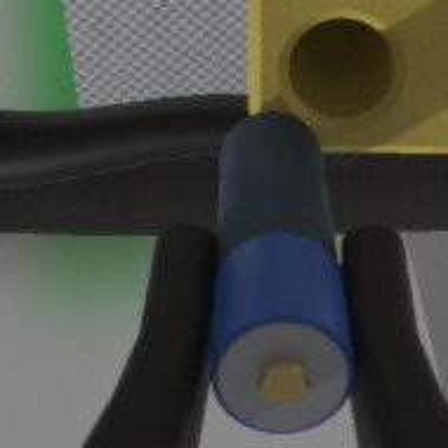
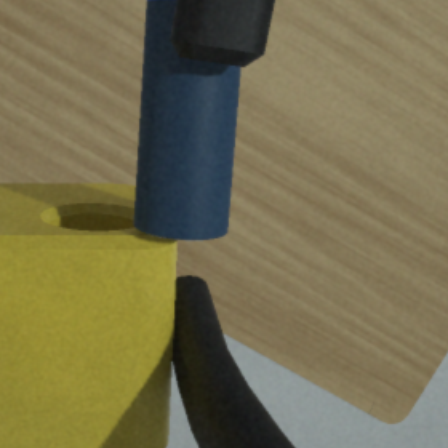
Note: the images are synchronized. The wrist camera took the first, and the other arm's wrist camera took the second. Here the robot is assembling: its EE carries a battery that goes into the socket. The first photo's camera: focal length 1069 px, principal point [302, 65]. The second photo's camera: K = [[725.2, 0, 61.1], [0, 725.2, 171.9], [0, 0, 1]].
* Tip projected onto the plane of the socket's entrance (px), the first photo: [271, 154]
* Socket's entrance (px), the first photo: [342, 72]

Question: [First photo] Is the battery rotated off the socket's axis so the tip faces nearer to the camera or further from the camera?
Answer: Nearer

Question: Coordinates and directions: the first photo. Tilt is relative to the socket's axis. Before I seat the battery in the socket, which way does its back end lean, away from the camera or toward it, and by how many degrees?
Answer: Away from the camera, by 2 degrees.
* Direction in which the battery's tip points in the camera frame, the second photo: [-0.04, 0.99, 0.16]

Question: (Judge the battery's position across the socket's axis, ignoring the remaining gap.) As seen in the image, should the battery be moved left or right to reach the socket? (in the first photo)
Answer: Right

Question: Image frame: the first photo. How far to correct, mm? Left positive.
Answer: -10.5 mm
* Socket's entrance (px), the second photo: [94, 216]
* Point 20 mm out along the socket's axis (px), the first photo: [350, 127]
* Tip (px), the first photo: [271, 156]
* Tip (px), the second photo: [180, 229]
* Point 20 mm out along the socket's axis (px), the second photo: [96, 95]
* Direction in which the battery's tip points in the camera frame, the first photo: [-0.05, -0.36, 0.93]

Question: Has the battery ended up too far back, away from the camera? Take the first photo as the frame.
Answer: Yes

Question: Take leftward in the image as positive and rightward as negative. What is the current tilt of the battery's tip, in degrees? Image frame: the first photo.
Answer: 2°

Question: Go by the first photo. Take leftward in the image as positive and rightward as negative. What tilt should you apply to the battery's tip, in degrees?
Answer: -2°
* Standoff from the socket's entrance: 0.5 mm
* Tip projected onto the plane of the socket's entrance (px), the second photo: [180, 232]
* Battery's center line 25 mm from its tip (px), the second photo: [191, 64]
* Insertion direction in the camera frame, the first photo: [-0.02, -0.33, 0.94]
